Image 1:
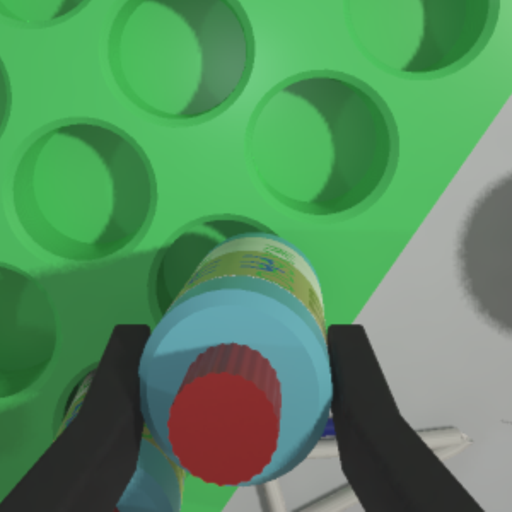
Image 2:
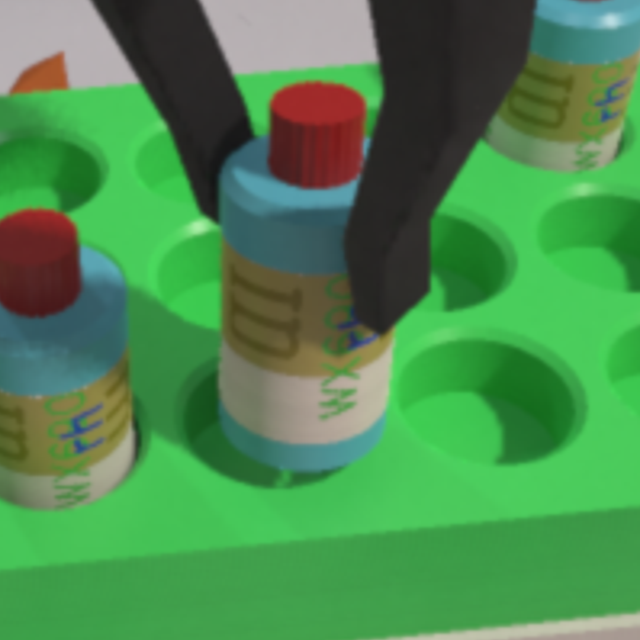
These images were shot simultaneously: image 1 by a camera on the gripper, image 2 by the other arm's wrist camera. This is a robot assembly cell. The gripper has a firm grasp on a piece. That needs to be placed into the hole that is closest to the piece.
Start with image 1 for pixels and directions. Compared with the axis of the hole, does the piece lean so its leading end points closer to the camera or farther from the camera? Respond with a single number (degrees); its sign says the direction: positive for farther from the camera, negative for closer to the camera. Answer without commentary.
4
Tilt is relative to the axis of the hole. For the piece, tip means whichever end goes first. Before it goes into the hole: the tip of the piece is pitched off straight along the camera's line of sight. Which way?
Away from the lens
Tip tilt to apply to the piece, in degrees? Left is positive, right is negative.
+6°
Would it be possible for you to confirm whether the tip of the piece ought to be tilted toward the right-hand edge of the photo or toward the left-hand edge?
It ought to be tilted toward the left-hand edge.
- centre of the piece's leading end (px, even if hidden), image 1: [256, 295]
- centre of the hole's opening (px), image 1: [224, 290]
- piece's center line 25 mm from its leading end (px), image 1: [248, 328]
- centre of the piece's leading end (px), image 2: [301, 423]
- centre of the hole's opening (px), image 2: [270, 413]
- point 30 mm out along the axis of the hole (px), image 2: [278, 301]
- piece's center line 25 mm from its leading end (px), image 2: [306, 318]
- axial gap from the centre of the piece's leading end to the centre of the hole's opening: 3.7 mm
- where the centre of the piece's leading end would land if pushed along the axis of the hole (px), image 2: [300, 436]
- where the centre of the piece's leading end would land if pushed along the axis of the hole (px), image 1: [256, 290]
